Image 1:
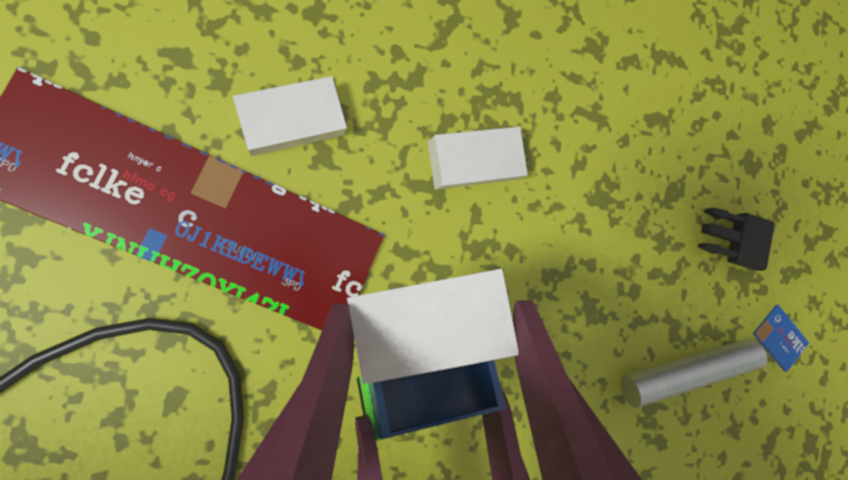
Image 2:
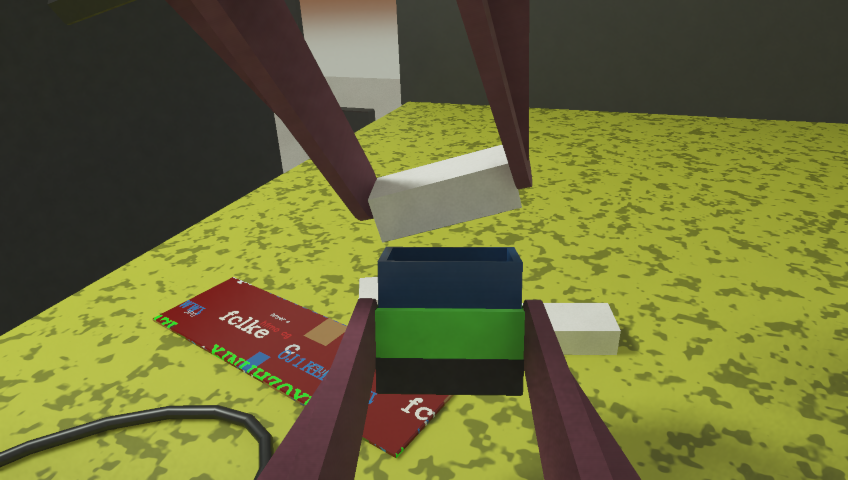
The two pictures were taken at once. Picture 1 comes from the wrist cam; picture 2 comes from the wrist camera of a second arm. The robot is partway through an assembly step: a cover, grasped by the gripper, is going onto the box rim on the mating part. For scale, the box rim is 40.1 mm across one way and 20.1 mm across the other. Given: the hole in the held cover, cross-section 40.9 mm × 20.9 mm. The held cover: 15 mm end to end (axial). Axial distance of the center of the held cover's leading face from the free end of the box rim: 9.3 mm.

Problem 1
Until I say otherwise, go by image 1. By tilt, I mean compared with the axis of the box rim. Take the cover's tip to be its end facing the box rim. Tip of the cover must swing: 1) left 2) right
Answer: 1
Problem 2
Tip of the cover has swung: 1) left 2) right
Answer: 2
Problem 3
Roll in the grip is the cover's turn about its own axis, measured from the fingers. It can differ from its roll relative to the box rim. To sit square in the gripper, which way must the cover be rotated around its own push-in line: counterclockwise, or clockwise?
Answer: It must be rotated clockwise, by 9 degrees.
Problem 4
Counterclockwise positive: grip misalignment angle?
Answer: +9°
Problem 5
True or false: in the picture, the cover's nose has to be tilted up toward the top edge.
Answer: False
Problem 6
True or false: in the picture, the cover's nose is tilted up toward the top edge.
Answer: True
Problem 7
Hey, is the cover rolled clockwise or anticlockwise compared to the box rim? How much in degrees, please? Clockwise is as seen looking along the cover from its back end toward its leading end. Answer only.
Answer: clockwise, 1°
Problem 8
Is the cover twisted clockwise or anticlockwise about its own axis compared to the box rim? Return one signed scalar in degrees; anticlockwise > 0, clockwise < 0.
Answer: -1
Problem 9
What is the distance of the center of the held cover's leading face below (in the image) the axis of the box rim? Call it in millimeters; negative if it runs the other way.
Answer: -19.6
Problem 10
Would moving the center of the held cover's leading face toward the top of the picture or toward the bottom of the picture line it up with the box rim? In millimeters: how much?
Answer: down, 19.6 mm
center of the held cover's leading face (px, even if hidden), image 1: (432, 322)
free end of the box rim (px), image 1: (439, 390)
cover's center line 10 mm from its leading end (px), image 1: (432, 325)
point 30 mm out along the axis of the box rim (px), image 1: (465, 384)
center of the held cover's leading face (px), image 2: (450, 212)
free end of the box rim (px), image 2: (449, 254)
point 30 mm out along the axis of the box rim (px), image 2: (450, 150)
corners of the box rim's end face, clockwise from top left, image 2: (385, 246), (514, 247), (523, 262), (377, 261)
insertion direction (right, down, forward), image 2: [0.00, 0.98, 0.20]
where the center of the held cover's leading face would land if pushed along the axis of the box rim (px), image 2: (450, 240)
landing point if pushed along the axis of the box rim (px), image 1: (426, 327)
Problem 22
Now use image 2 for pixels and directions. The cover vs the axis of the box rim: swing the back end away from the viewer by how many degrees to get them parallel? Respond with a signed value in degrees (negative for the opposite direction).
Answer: 11
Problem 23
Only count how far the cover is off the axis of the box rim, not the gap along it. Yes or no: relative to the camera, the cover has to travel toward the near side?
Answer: Yes
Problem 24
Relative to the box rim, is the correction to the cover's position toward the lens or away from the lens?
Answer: Toward the lens
